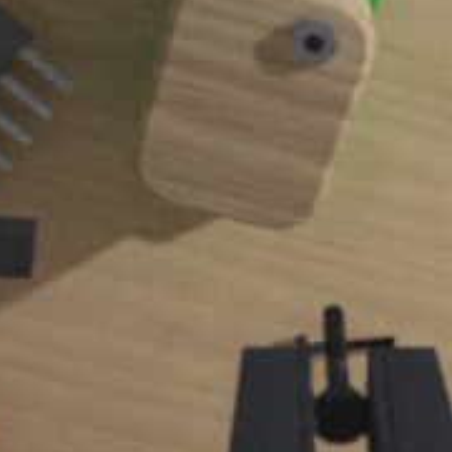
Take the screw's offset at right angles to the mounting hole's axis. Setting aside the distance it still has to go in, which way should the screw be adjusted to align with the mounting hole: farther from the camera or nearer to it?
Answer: Nearer
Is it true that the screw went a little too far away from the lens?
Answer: Yes
